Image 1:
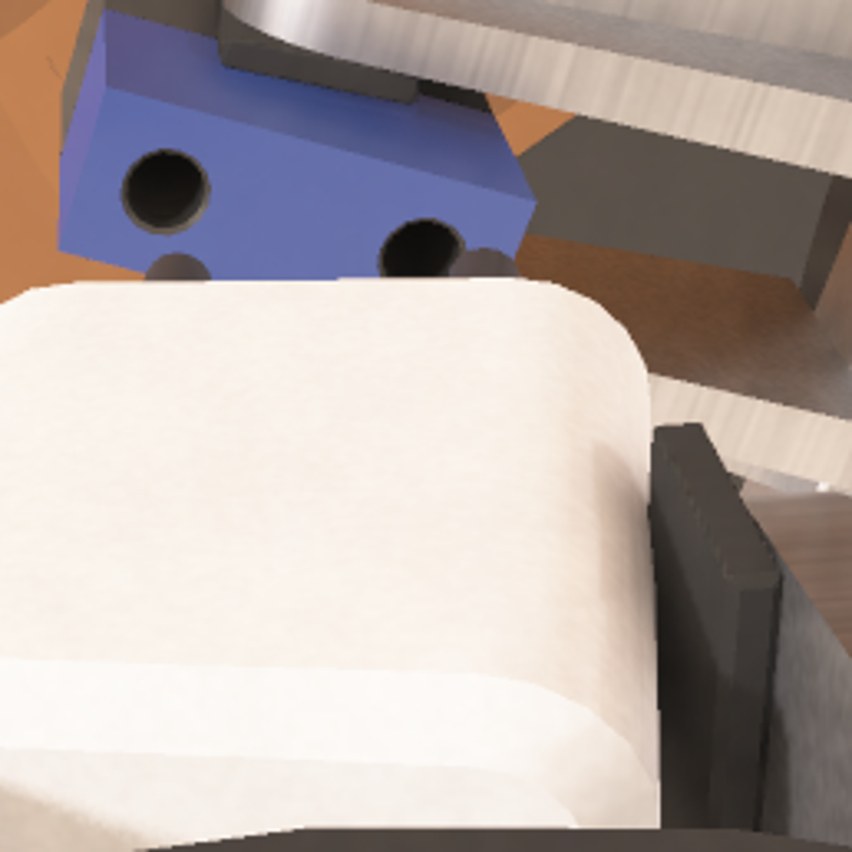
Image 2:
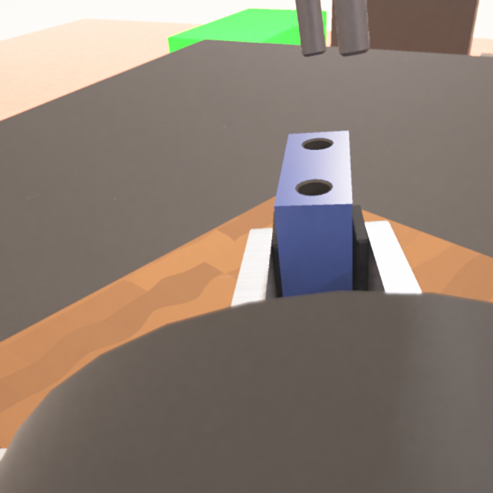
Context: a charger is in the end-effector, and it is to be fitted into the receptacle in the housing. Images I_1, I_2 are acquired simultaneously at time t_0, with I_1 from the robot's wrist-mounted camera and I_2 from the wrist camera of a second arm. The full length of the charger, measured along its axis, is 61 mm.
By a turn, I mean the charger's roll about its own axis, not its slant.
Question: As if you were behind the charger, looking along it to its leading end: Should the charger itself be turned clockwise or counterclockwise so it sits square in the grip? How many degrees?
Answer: 0 deg
